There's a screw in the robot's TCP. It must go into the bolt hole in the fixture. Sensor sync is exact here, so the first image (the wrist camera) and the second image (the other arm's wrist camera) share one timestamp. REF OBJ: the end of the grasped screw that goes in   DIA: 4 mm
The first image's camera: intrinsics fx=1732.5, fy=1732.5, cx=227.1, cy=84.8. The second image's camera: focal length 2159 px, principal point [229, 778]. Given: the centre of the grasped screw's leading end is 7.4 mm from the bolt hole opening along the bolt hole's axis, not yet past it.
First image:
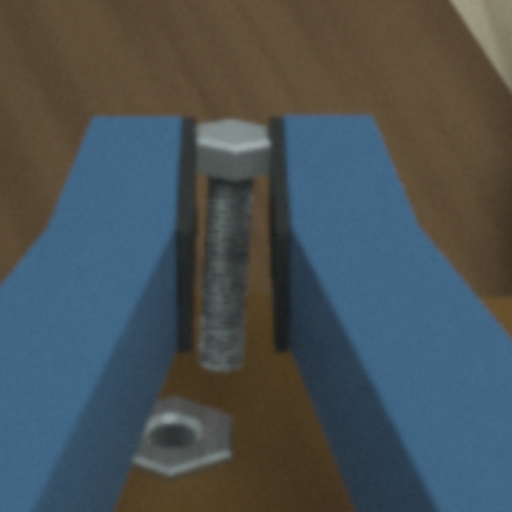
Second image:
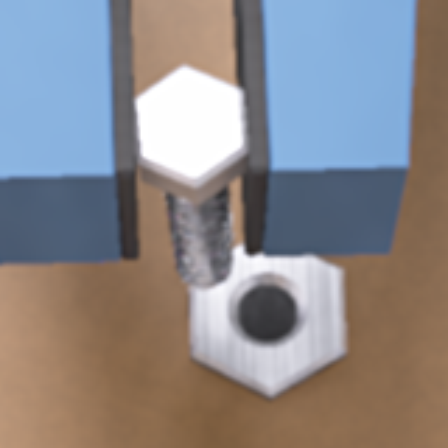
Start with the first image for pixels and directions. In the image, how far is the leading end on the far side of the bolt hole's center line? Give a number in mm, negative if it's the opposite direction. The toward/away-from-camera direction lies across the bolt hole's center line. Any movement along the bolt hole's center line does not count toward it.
-0.4
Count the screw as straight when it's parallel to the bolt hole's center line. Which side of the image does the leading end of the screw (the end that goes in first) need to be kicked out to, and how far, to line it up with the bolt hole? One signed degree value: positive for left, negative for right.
-2°
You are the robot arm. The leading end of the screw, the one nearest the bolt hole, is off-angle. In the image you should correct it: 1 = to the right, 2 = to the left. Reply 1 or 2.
1
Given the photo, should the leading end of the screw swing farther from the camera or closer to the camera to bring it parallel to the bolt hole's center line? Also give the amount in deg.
3° farther
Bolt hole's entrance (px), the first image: [172, 430]
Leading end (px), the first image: [221, 361]
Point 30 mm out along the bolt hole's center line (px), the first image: [172, 122]
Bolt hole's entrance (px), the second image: [267, 309]
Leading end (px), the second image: [205, 261]
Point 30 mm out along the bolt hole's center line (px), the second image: [280, 93]
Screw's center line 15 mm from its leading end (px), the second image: [194, 169]
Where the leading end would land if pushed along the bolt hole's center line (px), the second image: [205, 306]
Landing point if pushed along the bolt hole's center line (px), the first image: [220, 433]
